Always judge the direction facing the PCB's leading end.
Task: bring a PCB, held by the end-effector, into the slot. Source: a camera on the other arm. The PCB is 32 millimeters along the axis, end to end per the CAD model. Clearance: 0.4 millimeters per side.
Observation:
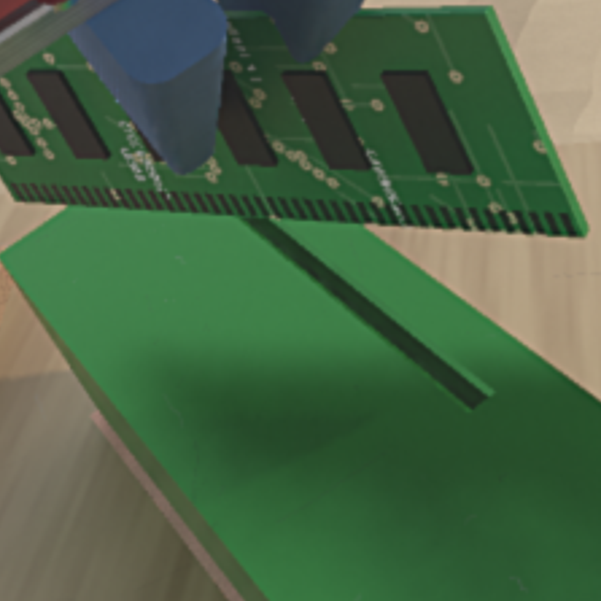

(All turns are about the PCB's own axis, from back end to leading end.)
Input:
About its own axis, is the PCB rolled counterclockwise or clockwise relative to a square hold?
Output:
Clockwise
